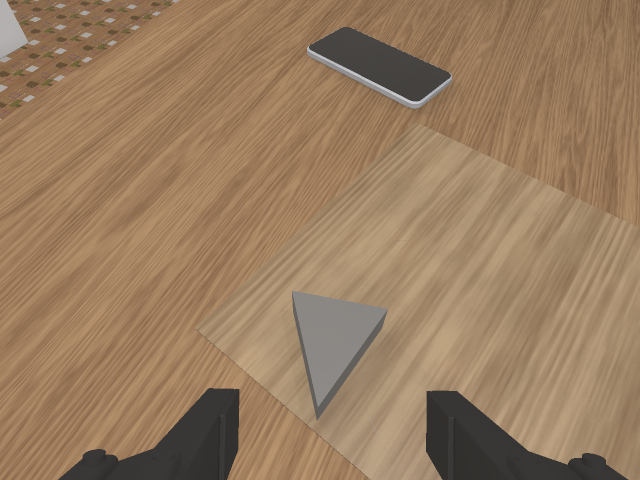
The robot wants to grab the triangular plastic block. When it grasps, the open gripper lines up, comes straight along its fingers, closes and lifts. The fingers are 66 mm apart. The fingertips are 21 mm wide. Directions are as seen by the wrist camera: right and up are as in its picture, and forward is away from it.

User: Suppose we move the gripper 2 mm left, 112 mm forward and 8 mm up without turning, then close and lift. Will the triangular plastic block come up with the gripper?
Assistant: No.

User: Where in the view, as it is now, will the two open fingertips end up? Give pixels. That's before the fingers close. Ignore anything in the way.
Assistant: (270, 329) and (377, 331)

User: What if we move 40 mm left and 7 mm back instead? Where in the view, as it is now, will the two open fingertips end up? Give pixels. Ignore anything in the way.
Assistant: (116, 428) and (313, 430)

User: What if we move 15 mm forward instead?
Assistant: (246, 402) and (416, 404)

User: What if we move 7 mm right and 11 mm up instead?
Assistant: (259, 389) and (446, 391)

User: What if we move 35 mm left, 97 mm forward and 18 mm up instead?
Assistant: (210, 318) and (324, 319)
